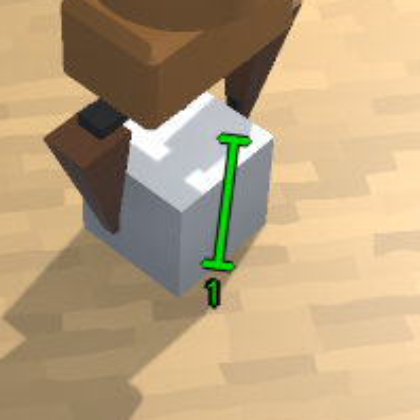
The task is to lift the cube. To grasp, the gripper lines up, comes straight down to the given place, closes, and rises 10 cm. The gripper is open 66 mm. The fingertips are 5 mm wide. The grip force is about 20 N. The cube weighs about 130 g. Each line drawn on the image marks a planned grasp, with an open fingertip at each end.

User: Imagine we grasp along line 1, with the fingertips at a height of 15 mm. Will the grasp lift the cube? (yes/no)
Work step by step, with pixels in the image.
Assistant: Open fingertips: (217, 265) and (234, 139)
Way in: clear.
The fingers overlap it by 37 mm from their tips.
They meet a corner or a slope.
That's too steep for friction to hold.
Answer: no
